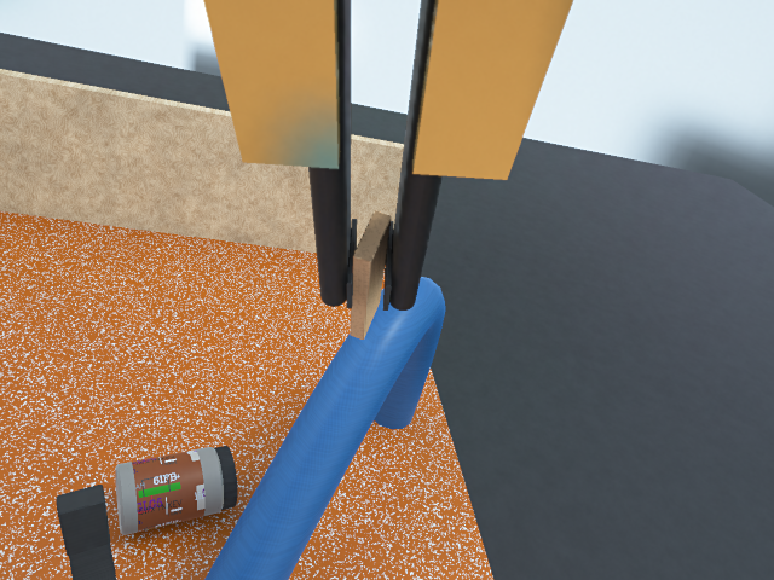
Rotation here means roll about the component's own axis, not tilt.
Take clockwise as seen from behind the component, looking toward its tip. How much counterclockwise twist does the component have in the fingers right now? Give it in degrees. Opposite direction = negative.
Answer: -18
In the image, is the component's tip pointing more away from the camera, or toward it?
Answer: away
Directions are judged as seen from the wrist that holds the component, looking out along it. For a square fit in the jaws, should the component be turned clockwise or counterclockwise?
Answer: counterclockwise
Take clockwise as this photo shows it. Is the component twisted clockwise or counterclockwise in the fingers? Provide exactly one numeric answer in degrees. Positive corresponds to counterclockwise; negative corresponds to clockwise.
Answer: -18
